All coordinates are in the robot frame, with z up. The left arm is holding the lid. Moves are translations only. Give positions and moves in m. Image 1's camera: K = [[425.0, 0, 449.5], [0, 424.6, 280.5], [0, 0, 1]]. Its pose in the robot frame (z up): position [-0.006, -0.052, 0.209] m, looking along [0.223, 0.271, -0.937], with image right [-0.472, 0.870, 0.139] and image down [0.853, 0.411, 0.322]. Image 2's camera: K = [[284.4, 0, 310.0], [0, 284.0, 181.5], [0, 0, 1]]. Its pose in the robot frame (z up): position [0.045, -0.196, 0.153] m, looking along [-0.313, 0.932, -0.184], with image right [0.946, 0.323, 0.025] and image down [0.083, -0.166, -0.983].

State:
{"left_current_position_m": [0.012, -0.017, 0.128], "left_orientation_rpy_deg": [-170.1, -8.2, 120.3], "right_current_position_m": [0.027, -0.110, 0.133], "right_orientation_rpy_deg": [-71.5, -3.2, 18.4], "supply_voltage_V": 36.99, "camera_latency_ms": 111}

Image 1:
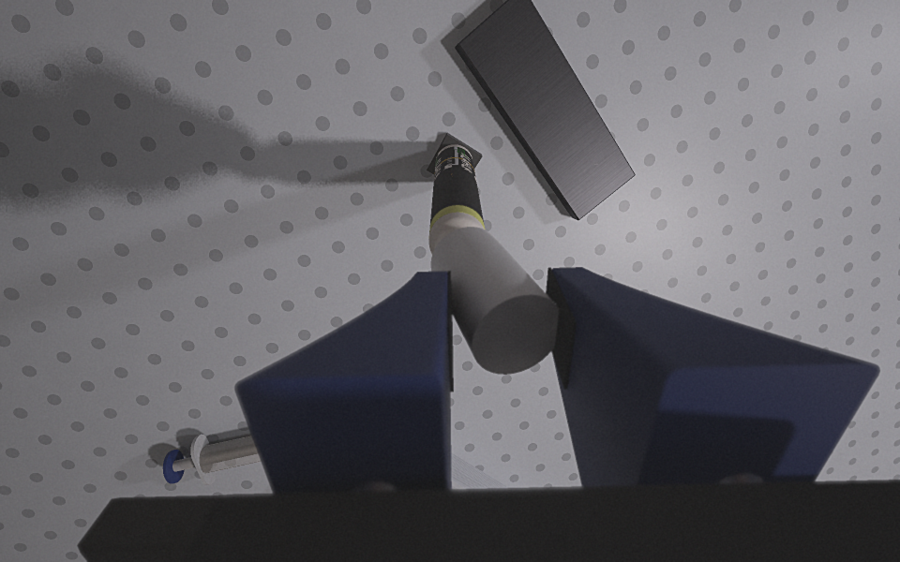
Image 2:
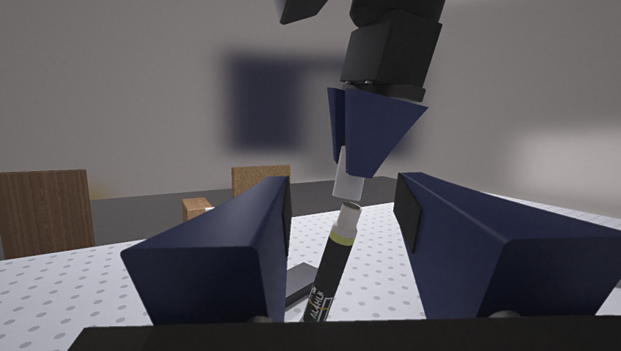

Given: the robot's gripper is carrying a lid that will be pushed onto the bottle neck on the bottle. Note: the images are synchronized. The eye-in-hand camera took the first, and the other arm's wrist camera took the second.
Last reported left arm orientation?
[-170.1, -8.2, 120.3]
